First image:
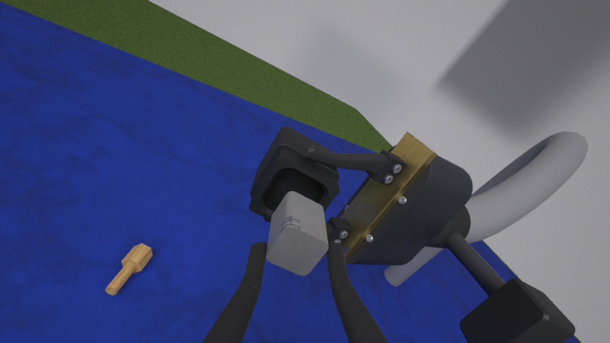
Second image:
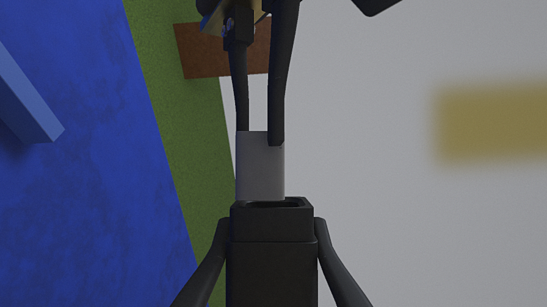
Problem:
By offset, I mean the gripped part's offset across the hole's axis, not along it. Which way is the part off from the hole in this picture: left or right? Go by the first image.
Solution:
right

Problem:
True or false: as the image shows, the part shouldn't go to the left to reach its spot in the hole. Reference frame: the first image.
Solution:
False

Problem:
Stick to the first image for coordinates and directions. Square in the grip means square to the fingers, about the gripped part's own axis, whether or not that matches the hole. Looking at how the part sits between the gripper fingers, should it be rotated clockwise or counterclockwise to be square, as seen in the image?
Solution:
Counterclockwise

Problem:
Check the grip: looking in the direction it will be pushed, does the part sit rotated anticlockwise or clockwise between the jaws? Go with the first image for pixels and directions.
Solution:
It sits rotated clockwise between the jaws.

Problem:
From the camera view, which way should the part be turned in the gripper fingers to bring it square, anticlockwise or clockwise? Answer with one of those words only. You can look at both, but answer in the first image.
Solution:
anticlockwise

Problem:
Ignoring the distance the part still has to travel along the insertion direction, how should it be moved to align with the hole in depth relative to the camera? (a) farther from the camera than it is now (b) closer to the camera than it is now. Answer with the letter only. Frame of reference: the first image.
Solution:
b
